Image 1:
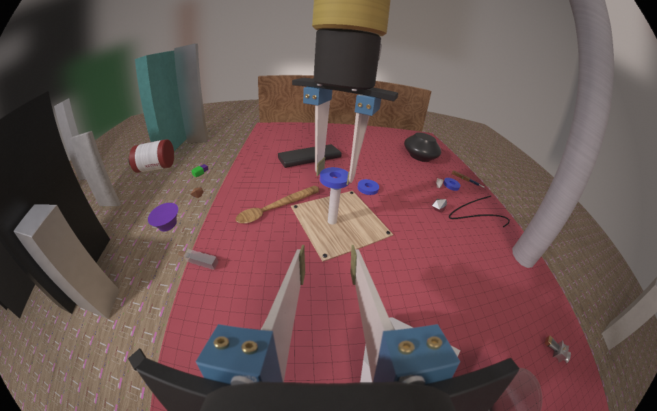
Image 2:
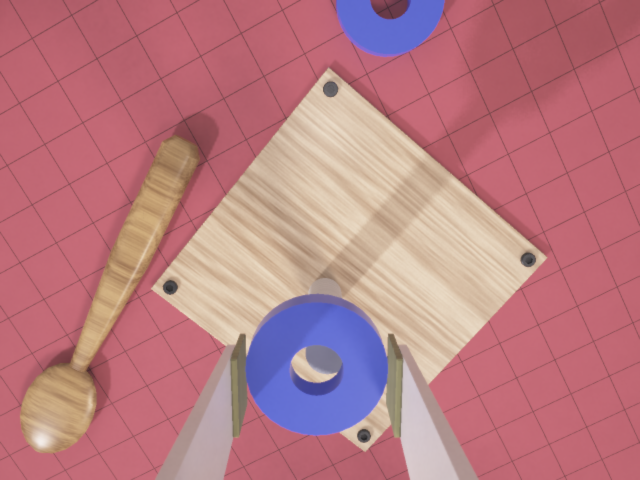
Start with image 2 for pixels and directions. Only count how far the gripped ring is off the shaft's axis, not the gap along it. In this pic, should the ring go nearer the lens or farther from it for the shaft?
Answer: Farther
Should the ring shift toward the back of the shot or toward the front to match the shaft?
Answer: Toward the back
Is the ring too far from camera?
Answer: No
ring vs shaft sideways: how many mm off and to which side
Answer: 3.1 mm, left
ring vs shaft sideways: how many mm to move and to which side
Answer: 3.1 mm, right
